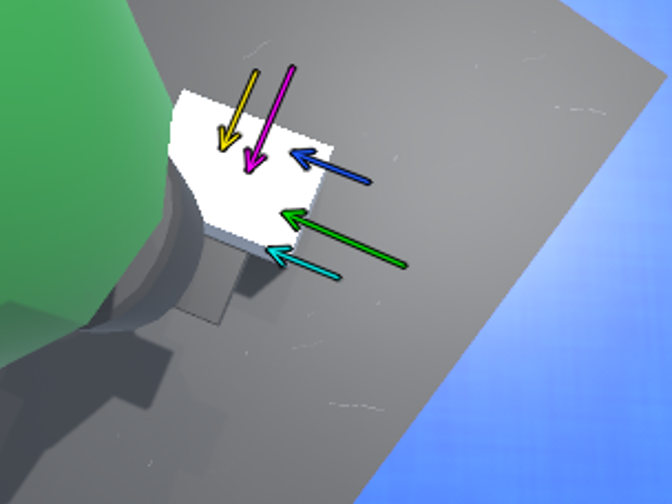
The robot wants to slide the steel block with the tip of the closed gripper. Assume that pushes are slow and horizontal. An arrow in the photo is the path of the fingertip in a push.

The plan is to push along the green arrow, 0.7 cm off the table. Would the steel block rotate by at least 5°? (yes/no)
no
